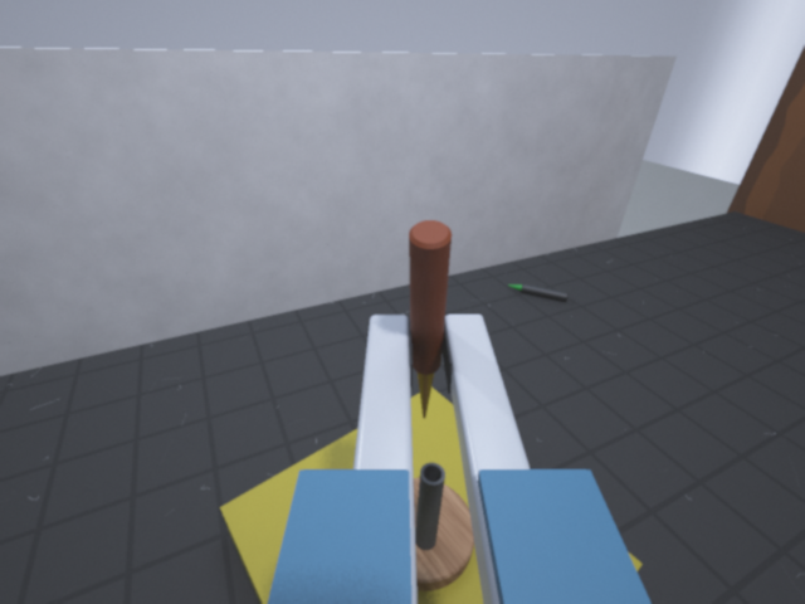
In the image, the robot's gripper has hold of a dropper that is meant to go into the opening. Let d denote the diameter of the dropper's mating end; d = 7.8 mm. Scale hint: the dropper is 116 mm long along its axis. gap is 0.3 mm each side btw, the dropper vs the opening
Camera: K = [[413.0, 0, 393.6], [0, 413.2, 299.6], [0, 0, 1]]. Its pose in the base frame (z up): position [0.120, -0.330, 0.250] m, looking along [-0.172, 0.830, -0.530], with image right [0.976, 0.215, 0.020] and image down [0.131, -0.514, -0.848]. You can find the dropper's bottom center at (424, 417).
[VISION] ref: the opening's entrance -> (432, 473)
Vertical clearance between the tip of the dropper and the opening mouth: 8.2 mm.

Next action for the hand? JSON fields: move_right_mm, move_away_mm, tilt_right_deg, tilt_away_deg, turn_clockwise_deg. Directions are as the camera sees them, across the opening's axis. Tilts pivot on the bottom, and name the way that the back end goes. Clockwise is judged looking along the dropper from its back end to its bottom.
{"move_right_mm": 6.3, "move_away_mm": -23.9, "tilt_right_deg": 1, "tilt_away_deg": 18, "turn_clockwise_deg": 0}
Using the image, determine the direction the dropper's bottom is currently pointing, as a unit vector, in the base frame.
[-0.01, 0.31, -0.95]
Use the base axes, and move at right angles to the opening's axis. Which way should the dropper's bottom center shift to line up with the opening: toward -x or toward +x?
+x
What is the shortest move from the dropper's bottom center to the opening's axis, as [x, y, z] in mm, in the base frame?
[7.9, -23.4, 0.0]
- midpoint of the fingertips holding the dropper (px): (425, 328)
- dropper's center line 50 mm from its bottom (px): (426, 362)
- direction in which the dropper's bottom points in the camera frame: [0.04, 0.64, 0.76]
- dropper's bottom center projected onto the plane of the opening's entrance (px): (423, 428)
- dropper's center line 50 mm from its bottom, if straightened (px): (431, 333)
